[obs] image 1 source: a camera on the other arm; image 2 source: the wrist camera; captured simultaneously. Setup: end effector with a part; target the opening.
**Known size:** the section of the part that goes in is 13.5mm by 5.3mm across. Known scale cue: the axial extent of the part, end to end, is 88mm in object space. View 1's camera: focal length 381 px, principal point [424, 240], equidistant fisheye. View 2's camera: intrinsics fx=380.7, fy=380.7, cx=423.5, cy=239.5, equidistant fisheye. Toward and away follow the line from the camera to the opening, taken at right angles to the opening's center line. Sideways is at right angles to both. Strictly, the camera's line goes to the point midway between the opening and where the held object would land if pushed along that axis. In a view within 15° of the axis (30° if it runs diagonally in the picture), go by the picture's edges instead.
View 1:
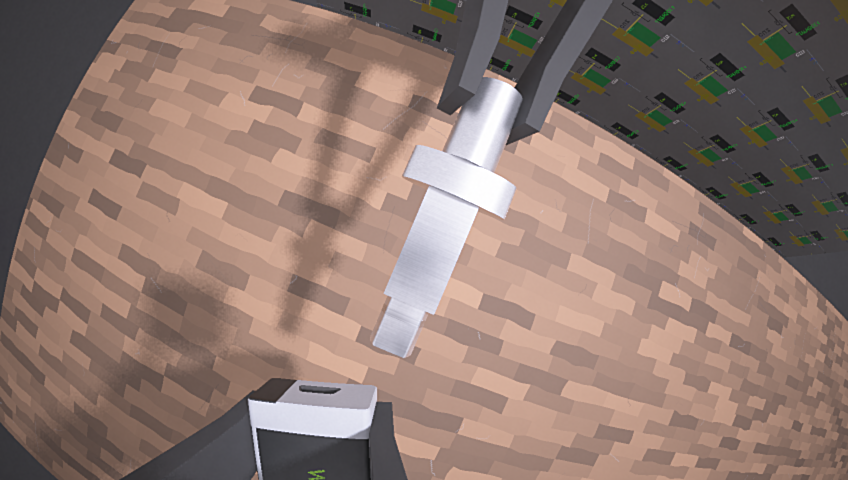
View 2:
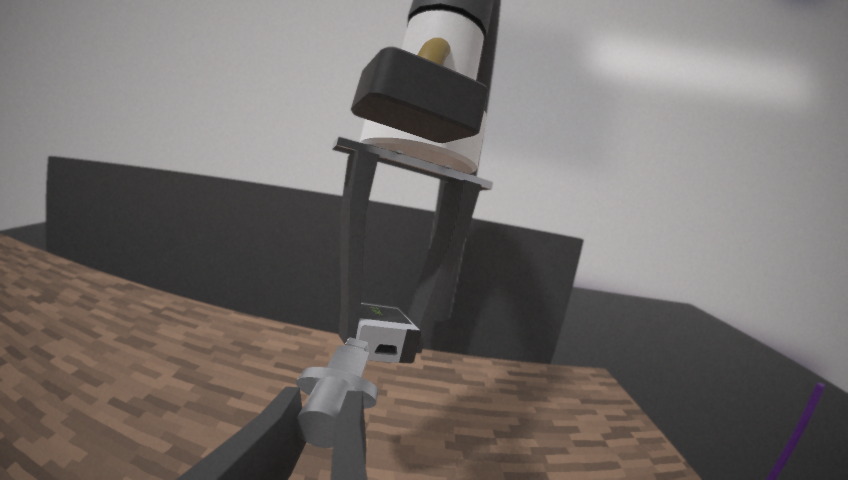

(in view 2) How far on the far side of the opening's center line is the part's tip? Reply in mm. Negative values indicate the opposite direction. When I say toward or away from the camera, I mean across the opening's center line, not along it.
-23.2
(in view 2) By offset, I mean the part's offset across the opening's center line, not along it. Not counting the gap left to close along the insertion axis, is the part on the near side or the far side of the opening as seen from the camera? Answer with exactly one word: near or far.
near
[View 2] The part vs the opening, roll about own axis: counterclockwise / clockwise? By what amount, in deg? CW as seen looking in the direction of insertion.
0°
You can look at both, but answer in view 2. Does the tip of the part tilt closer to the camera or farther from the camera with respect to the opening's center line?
Farther
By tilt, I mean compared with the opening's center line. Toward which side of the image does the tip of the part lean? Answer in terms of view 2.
Right
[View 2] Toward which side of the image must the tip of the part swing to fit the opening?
Left
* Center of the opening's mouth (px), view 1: [318, 389]
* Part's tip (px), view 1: [389, 349]
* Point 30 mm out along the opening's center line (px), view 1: [316, 303]
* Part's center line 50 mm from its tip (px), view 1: [454, 195]
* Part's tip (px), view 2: [357, 343]
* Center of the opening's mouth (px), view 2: [386, 349]
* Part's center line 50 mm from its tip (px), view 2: [340, 383]
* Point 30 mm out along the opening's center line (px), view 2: [402, 372]
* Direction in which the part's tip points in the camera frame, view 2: [-0.01, -0.08, 1.00]
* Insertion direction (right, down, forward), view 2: [-0.37, -0.16, 0.91]
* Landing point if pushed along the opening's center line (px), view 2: [351, 331]
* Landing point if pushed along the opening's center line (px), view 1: [388, 404]
